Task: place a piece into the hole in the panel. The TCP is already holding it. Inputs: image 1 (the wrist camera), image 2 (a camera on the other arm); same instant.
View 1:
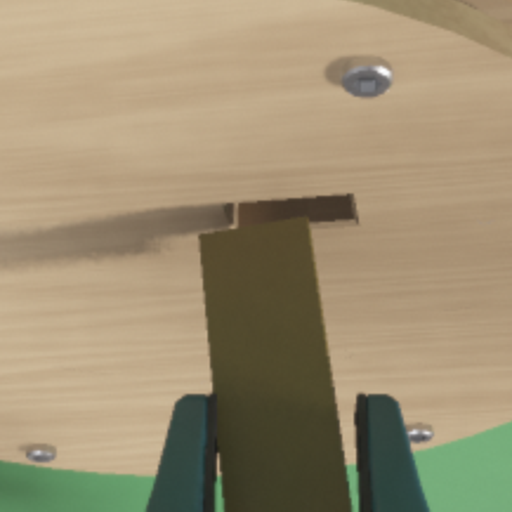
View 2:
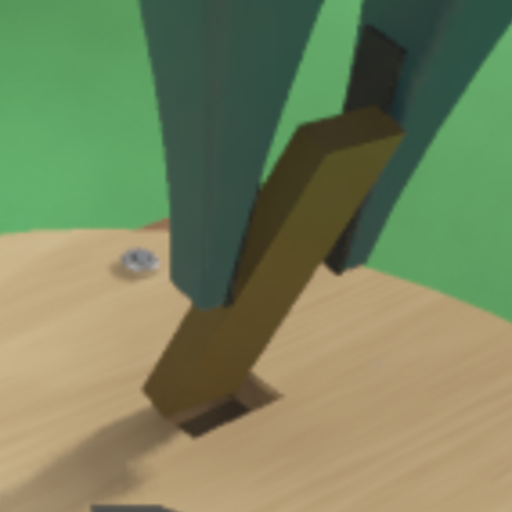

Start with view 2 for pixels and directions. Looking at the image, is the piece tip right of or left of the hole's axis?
left
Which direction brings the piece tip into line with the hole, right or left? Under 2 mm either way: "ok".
right
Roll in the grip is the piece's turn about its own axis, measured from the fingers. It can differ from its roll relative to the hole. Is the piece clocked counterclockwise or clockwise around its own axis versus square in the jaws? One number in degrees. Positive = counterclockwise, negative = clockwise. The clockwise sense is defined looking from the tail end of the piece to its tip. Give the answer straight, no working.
7
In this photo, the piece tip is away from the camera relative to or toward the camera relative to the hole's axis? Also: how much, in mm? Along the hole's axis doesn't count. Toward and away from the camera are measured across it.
toward, 2.0 mm
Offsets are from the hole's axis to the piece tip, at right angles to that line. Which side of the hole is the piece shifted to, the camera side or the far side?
The camera side, 2.0 mm.
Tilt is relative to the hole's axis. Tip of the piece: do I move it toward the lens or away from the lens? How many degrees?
Toward the lens, 4°
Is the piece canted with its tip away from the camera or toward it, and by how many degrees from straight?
Tip away from the camera, 4°
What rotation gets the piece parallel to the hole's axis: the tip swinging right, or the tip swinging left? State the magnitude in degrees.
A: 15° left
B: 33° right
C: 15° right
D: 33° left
C
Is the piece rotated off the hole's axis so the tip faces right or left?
left
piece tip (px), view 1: (255, 230)
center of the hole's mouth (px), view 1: (291, 215)
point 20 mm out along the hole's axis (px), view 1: (293, 422)
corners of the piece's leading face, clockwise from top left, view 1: (198, 234), (306, 216), (310, 226), (205, 244)
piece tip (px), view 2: (189, 390)
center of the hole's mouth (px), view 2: (218, 401)
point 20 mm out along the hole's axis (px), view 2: (260, 235)
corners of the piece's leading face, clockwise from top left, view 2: (140, 389), (214, 364), (238, 391), (164, 417)
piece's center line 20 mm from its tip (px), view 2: (279, 246)
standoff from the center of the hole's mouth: 2.1 mm
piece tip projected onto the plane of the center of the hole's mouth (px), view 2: (186, 406)
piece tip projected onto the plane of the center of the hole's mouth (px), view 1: (255, 211)
